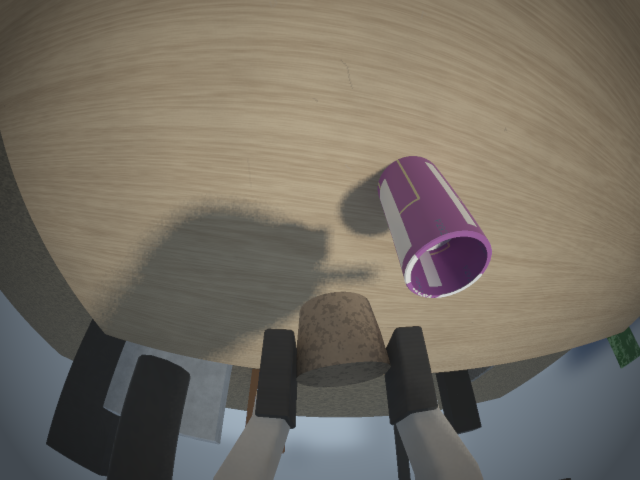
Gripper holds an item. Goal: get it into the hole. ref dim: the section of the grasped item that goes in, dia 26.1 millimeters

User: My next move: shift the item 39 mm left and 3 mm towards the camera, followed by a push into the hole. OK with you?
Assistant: Not yet. That move goes the wrong way. Swing the item's rear end 3° left and 7° towards the camera, pivoting on its leading end. Move the item 39 mm right and 3 mm towards the camera. Then guide it straight in.
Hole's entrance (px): (450, 269)
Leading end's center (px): (335, 310)
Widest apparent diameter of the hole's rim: 83 px
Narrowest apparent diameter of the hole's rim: 51 px
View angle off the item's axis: 62°
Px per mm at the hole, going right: 3.0
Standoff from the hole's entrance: 3 mm
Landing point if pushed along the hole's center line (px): (334, 303)
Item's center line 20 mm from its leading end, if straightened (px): (337, 366)
